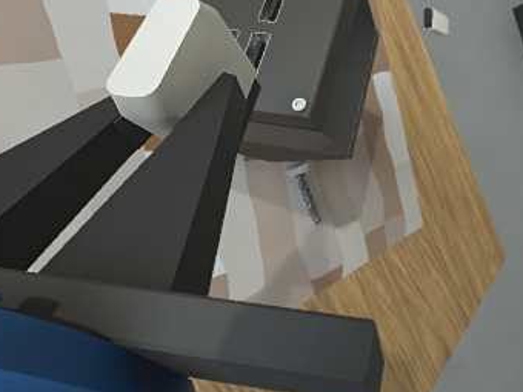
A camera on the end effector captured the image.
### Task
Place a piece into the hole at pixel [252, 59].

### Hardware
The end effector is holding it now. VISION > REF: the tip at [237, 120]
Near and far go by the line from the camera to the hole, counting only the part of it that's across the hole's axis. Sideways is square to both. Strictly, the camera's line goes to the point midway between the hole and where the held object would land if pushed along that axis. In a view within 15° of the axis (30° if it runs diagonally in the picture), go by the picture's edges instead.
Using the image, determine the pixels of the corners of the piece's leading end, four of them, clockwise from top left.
[239, 83], [262, 86], [234, 161], [209, 158]
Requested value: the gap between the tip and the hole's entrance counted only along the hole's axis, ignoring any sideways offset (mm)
31
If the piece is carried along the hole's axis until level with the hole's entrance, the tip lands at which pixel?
[277, 143]
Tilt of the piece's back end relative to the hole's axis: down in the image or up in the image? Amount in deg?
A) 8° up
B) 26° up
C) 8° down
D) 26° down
A
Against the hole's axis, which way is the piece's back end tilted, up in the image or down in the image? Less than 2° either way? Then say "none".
Up
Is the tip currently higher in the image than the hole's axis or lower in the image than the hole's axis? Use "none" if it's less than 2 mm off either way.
Lower
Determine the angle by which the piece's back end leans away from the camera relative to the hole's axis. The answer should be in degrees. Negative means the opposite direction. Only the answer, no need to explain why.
-2
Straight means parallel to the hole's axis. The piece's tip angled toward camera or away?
away
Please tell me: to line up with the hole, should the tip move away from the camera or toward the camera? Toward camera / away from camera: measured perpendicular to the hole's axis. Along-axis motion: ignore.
Away
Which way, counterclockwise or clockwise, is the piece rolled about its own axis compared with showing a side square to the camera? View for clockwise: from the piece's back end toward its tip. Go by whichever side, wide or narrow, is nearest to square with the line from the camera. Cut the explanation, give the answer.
Counterclockwise
